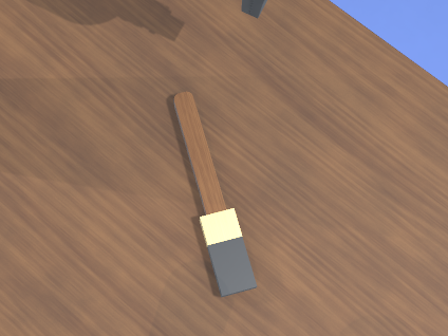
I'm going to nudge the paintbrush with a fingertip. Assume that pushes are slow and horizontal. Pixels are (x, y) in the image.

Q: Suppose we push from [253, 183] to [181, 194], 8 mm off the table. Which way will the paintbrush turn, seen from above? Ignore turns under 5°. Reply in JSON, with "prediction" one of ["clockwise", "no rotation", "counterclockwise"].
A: {"prediction": "counterclockwise"}
